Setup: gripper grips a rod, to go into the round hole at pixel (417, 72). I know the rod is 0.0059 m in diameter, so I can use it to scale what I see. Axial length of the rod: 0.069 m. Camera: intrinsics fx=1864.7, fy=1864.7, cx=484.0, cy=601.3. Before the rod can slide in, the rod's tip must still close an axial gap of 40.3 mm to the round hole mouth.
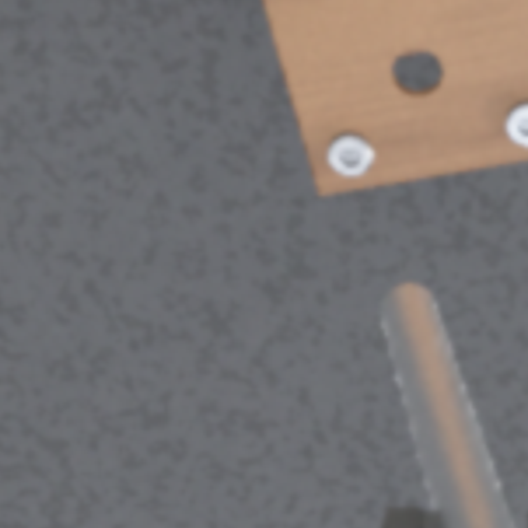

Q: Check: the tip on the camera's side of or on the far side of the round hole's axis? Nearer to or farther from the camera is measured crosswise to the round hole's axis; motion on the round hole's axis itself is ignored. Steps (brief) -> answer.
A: Tip at (408, 311), round hole at (417, 72)
Gap along the axis ≈ 40.3 mm
Pushed straight in, it lands at (418, 121)
Its miss has a component of 48.2 px away from the camera
Scale that way ≈ 7.64 px/mm
Offset = 48.2 / 7.64 = 6.3 mm
So: Far side
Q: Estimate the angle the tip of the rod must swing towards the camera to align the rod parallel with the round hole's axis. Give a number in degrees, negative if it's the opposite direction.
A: 15
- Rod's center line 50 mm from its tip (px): (472, 516)
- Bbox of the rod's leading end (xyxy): [380, 284, 436, 337]
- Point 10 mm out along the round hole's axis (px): (415, 114)
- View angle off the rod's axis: 20°
